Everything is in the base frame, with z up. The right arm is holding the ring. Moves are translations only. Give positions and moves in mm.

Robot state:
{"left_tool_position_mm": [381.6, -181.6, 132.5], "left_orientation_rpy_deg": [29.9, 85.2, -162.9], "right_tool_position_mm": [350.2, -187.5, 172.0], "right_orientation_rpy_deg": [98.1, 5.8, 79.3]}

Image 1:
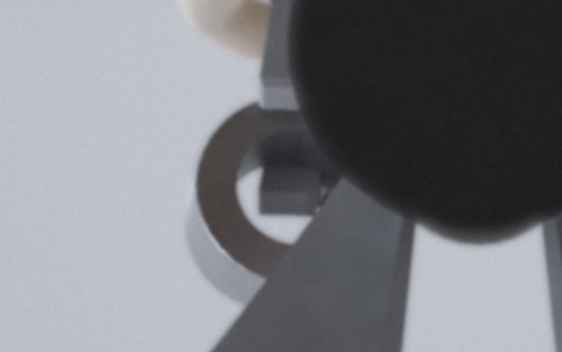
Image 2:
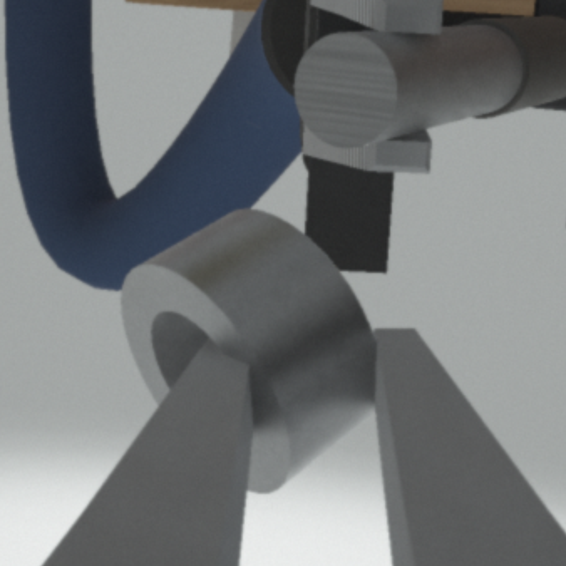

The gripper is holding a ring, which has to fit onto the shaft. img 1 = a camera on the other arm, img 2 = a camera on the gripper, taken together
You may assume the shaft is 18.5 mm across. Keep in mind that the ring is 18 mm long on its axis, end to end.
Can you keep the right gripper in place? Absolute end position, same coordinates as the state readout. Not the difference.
[350.2, -187.5, 172.0]
